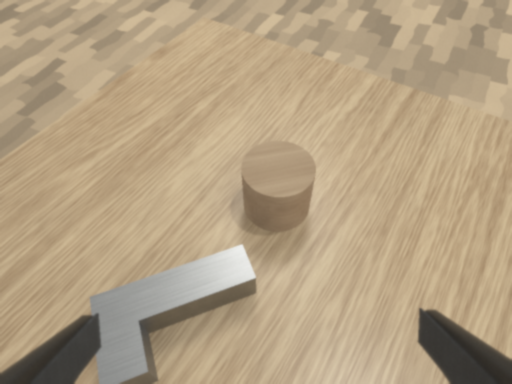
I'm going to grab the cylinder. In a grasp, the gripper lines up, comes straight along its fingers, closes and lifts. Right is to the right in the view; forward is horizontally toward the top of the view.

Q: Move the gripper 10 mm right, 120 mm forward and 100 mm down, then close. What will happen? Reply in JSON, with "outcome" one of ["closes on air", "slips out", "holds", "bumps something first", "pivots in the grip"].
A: {"outcome": "holds"}

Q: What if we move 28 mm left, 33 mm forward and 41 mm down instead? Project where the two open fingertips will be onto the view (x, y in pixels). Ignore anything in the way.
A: [85, 277] and [289, 274]

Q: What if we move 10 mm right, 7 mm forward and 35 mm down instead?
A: [170, 342] and [407, 338]

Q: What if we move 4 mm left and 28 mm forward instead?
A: [110, 235] and [379, 231]
